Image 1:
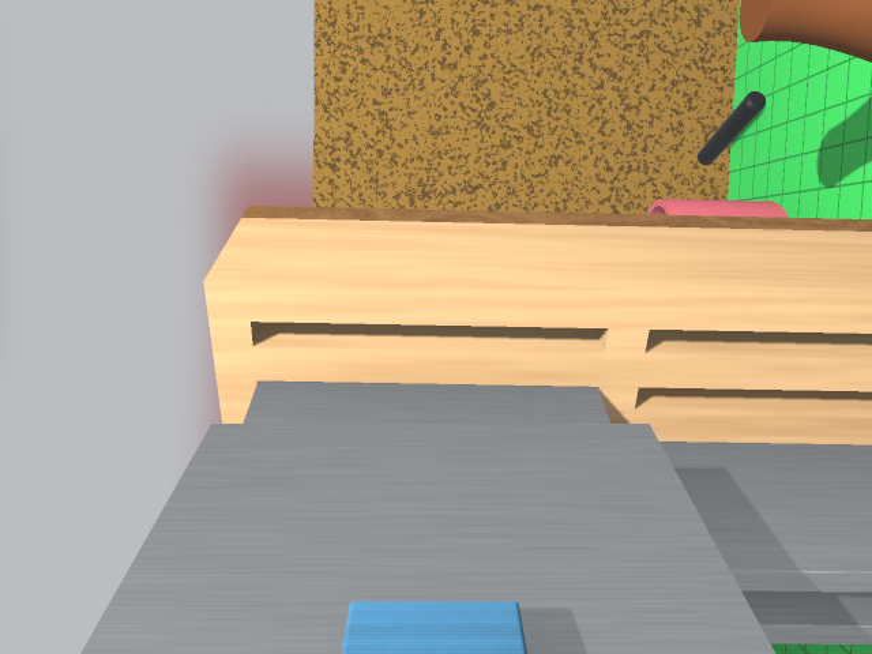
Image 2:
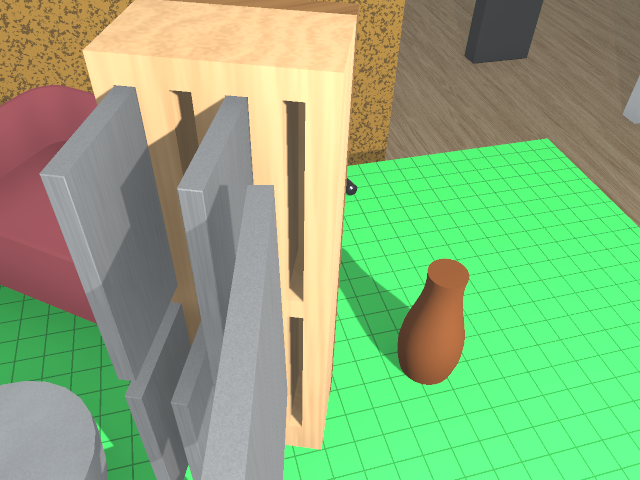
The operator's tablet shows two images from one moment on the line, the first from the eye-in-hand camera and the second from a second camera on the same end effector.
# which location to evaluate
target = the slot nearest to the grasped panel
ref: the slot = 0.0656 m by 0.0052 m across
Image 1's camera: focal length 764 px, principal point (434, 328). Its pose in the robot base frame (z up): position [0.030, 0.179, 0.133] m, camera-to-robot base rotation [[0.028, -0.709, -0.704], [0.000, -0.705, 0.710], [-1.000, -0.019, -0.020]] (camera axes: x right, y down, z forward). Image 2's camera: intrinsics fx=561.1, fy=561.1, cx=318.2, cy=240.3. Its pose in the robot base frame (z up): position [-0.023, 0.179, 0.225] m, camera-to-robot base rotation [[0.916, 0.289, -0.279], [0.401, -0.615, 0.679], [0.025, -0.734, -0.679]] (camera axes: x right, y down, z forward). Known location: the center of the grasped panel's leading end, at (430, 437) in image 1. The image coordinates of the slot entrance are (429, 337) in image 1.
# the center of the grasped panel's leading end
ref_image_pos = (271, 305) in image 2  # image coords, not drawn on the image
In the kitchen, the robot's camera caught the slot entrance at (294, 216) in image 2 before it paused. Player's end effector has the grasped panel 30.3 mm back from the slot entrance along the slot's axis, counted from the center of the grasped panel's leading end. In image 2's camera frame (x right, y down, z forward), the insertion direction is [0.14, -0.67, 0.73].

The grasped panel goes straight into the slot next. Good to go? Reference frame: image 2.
Not yet. Swing the grasped panel's rear end 7 degrees left and 2 degrees away from the camera, pivoting on its leading end. Then guide it straight in.
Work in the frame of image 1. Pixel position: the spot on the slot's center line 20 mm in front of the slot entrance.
(430, 398)
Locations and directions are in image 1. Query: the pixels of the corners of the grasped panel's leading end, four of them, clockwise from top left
(211, 423), (649, 423), (645, 450), (215, 450)
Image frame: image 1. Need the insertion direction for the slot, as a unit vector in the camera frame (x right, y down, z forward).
[-0.01, -0.48, 0.88]
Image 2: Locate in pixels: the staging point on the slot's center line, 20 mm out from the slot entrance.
(279, 271)
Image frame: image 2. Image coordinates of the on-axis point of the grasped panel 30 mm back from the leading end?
(260, 433)
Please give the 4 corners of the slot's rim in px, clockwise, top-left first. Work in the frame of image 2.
(281, 100), (305, 102), (303, 301), (286, 299)
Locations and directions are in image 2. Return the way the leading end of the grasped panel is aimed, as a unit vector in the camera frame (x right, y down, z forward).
[0.00, -0.67, 0.74]
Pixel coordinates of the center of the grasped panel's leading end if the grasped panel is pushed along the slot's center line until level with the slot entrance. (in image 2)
(294, 216)
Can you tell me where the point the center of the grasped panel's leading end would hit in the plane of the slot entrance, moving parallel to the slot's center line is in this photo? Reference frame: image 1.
(429, 337)
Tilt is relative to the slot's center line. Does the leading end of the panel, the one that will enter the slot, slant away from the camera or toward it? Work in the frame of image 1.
away
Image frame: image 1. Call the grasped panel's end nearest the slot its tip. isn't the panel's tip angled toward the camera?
no
